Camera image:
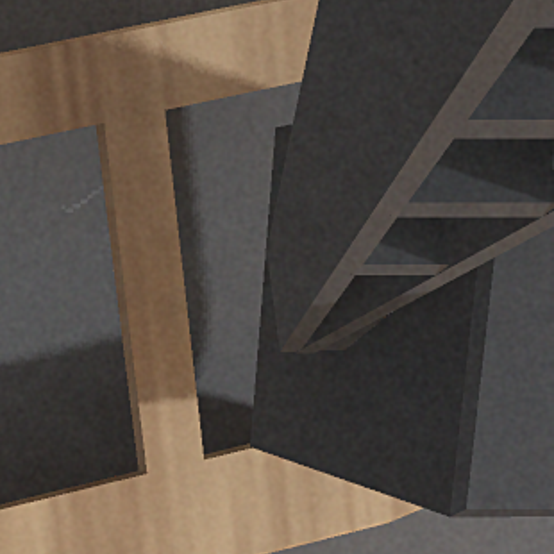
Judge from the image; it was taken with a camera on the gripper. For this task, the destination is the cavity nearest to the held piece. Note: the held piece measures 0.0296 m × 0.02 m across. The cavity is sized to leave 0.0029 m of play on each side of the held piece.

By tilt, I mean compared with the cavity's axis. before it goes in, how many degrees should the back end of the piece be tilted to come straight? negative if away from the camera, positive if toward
-9°
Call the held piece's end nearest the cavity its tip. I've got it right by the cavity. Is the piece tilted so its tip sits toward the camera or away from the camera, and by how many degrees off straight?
Tip away from the camera, 9°
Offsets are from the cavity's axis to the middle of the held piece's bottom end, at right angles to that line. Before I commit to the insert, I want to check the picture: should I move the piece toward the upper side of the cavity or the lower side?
Move it toward the upper side in the picture.
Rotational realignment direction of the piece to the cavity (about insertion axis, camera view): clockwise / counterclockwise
counterclockwise
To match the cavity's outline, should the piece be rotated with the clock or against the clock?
against
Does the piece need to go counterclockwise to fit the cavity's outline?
Yes
